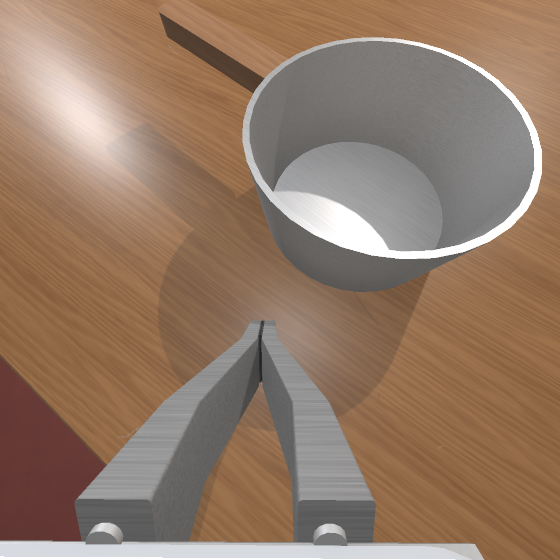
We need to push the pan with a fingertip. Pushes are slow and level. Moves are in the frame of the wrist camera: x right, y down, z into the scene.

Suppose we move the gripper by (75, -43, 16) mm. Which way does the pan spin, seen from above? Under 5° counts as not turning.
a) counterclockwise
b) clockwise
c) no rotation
a

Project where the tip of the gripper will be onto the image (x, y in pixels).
(395, 261)

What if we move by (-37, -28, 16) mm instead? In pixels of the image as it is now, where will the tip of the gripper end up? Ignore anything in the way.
(200, 286)

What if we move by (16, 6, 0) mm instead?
(294, 353)

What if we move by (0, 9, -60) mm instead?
(251, 419)

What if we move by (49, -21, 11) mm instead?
(352, 300)
